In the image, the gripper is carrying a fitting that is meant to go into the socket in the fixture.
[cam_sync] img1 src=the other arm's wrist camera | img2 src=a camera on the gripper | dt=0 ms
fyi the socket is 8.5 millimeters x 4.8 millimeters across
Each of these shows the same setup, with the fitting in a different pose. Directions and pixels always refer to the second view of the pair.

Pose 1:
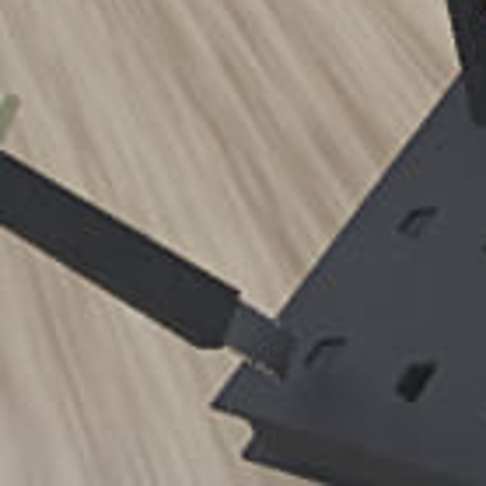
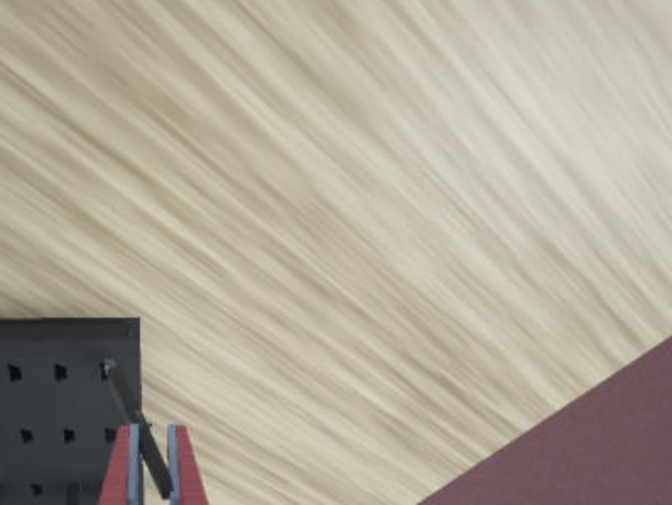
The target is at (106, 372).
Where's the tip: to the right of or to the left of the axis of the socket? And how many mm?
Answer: right, 1.6 mm
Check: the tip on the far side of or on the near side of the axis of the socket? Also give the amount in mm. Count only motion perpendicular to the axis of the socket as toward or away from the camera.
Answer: near side, 6.0 mm
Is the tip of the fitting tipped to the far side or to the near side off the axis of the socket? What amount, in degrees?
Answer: far side, 20°
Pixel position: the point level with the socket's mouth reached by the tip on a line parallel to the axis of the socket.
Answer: (111, 359)

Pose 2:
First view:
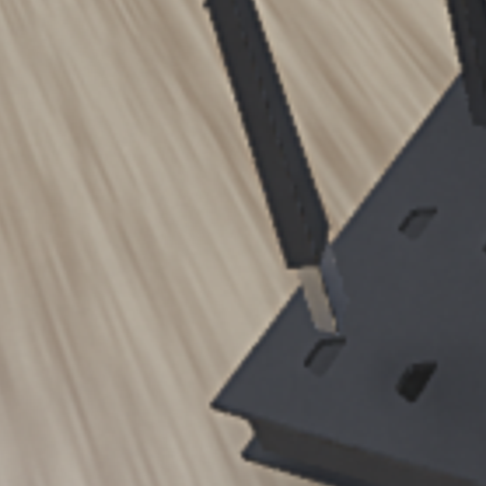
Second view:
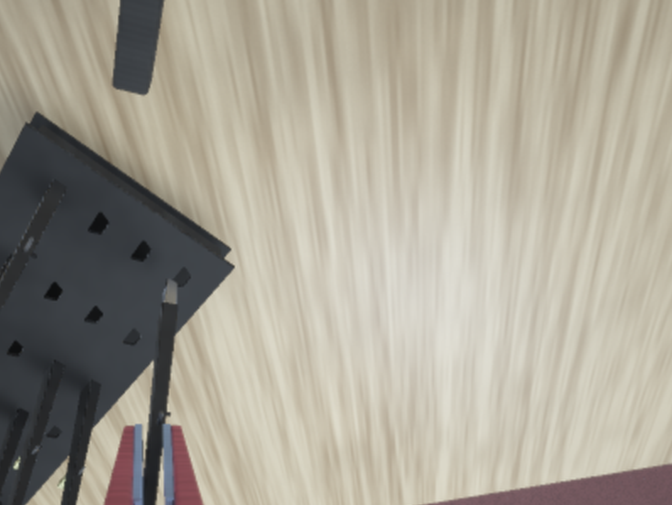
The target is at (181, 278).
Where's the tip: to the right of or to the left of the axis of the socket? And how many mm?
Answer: left, 4.0 mm
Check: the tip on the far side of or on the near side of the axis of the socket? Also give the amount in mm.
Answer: near side, 1.9 mm
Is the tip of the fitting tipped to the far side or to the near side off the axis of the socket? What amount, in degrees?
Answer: near side, 6°
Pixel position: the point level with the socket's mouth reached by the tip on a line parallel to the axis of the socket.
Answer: (170, 274)
